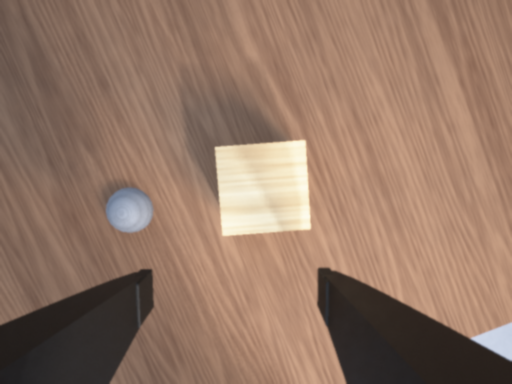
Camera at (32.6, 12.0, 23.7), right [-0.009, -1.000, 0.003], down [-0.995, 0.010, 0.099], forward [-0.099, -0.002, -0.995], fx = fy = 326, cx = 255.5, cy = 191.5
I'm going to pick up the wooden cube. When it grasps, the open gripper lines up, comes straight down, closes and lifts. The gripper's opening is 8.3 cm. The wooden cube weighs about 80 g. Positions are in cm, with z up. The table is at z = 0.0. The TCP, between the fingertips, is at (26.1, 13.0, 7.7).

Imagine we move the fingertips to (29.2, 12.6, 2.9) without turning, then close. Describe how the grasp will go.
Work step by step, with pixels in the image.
Open fingertips: (181, 212) and (309, 211)
Their height above the table: 2.9 cm
Way in: clear.
The fingers overlap it by 2.2 cm from their tips.
Width at the pads: 5.1 cm
Once gripped, the pads press on it head-on.
Weight: about 80 g
Center of mass: (262, 185), 2.0 cm horizontally from the middle of where it's gripped
The pads can hold that.
Answer: It's held firmly, and lifts cleanly.

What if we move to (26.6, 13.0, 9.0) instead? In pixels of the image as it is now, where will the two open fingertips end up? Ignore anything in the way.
(145, 287) and (323, 286)

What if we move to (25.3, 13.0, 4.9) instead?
(169, 281) and (308, 280)
